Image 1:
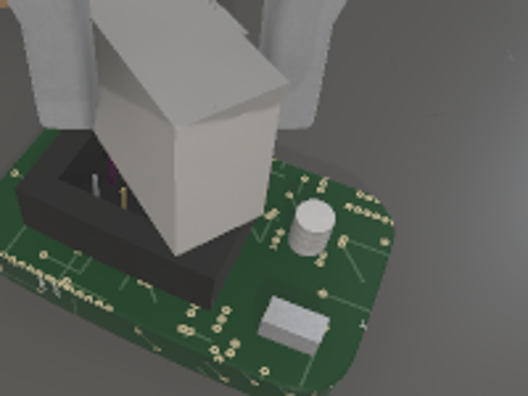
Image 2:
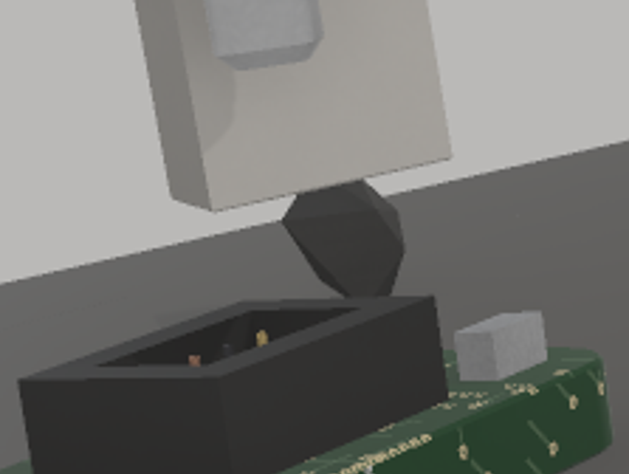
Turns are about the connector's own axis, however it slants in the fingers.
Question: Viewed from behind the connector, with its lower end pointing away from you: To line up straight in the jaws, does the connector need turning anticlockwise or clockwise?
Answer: Clockwise
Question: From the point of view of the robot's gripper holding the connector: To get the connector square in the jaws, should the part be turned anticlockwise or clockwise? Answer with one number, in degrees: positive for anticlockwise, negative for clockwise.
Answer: -29
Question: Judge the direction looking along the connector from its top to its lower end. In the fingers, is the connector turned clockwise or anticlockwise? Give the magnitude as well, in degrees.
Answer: Anticlockwise, 29 degrees
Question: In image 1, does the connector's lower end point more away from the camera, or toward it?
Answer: Away
